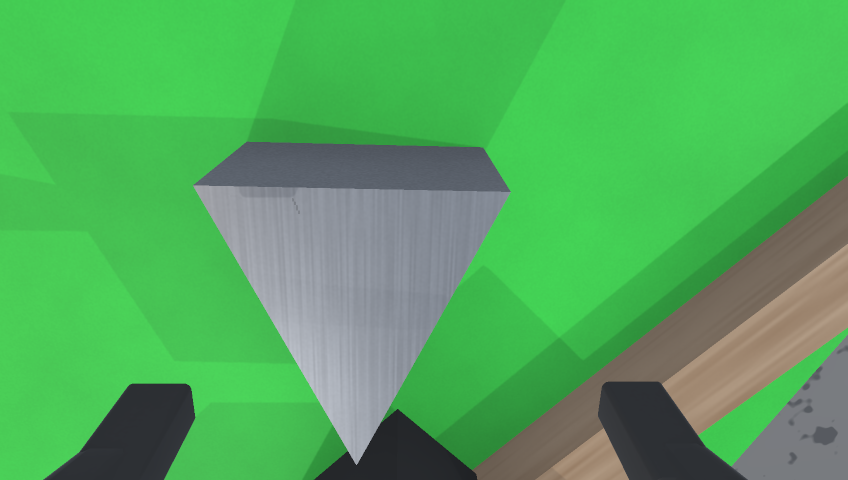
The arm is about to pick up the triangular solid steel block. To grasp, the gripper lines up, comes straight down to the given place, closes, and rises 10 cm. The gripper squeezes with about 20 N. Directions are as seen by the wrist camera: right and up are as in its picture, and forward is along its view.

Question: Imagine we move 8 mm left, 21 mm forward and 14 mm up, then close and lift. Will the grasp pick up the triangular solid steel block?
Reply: No.
